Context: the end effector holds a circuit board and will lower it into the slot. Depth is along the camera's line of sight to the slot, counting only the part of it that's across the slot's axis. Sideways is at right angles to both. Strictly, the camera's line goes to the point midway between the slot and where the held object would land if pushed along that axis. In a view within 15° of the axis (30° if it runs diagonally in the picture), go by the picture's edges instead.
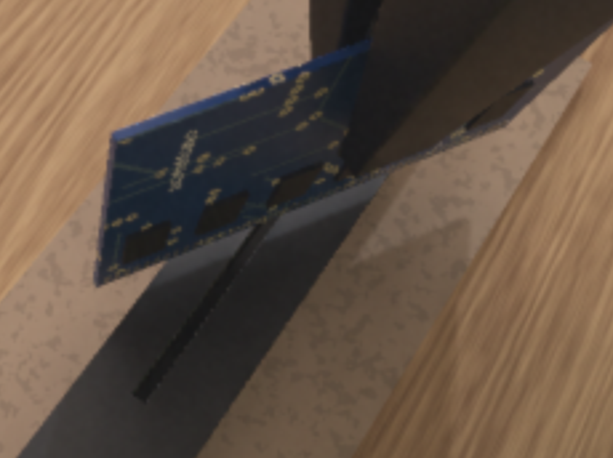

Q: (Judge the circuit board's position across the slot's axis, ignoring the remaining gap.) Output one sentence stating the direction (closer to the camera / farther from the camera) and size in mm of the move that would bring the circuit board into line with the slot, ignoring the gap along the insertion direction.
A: Move it 5 mm closer to the camera.
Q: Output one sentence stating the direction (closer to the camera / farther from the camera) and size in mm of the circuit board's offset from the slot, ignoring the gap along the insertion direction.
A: The circuit board is 5 mm farther from the camera.
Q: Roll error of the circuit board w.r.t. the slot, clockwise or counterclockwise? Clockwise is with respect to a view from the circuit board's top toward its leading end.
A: clockwise
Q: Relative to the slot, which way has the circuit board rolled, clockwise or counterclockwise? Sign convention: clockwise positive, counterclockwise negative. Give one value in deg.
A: +31
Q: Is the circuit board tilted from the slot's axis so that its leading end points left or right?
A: left
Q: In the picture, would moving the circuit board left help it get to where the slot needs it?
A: Yes
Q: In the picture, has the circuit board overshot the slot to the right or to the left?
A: It has overshot to the right.
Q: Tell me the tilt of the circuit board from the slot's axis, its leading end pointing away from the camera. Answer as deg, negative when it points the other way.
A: +4
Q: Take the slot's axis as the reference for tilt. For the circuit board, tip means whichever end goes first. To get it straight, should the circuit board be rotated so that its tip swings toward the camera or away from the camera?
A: Toward the camera
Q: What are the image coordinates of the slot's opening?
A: (269,218)
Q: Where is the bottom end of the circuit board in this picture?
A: (307,201)
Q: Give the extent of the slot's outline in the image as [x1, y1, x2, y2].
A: [137, 67, 382, 396]
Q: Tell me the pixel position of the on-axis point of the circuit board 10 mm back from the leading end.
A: (325,176)
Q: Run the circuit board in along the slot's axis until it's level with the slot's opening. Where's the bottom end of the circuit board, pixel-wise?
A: (302,210)
